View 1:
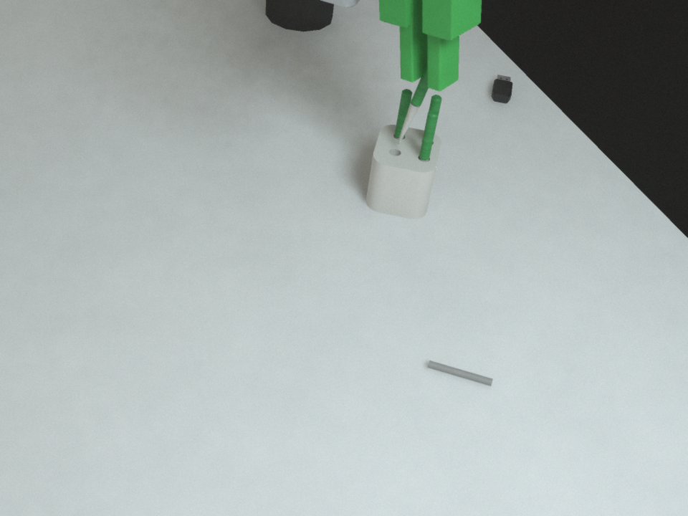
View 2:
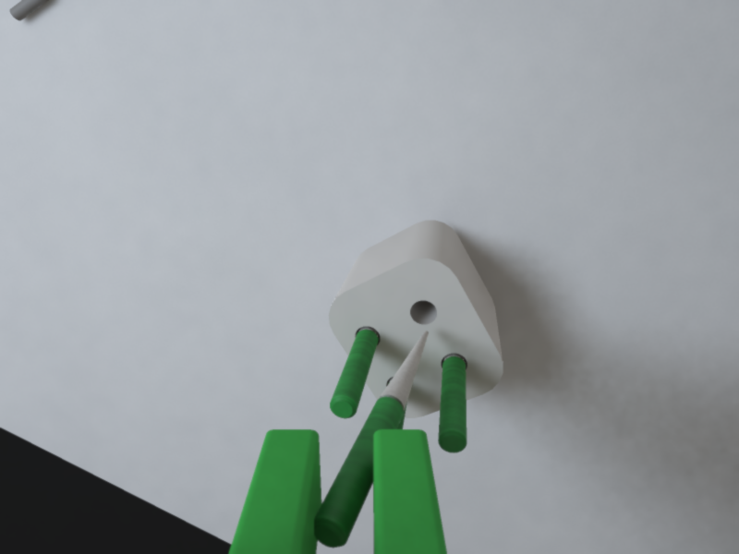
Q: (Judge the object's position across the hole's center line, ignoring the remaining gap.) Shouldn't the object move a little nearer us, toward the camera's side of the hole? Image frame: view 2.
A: Yes
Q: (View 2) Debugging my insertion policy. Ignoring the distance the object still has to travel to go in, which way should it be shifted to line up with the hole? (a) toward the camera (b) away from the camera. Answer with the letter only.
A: a
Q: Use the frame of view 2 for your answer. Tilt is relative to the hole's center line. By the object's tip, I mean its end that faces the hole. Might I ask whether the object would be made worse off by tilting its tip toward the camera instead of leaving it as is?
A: Yes
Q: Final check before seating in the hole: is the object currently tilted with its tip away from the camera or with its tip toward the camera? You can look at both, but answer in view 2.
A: It is tilted with its tip 5° toward the camera.
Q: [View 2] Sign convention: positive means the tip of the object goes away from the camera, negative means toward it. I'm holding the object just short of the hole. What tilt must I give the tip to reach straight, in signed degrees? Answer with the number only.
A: 5
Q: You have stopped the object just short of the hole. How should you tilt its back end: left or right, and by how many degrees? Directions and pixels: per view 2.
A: Right, 10°
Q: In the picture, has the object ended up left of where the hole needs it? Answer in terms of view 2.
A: No
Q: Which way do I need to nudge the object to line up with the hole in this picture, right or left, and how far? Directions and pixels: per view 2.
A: Left, 1.7 mm
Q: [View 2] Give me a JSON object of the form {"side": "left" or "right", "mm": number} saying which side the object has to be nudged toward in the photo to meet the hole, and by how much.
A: {"side": "left", "mm": 1.7}
